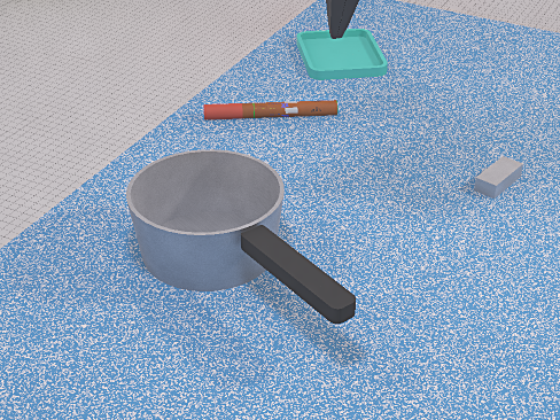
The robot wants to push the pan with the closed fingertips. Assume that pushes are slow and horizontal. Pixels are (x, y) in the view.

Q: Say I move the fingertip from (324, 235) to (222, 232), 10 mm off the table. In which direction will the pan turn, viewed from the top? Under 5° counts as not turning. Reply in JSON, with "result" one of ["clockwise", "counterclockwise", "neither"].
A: {"result": "counterclockwise"}

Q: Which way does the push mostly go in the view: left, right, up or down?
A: left
